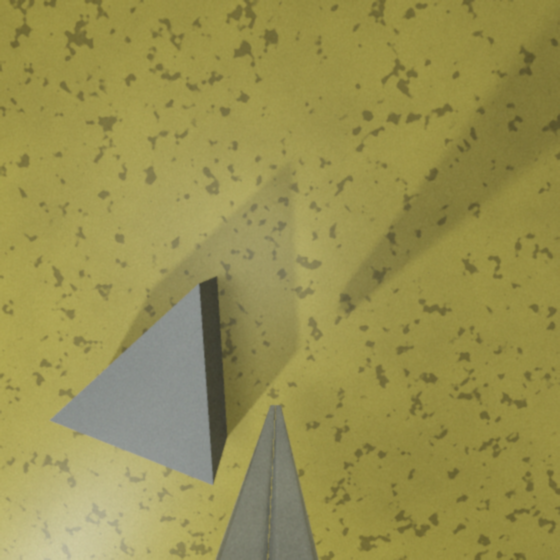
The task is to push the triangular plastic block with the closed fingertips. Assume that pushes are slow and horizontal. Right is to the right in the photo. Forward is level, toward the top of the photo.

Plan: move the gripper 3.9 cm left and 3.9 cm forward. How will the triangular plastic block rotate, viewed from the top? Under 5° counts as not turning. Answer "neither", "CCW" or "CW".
CCW

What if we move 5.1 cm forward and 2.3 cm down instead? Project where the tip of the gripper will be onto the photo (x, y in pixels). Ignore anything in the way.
(276, 280)

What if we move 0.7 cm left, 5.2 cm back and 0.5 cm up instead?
(256, 541)

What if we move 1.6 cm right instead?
(315, 412)

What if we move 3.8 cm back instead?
(275, 500)
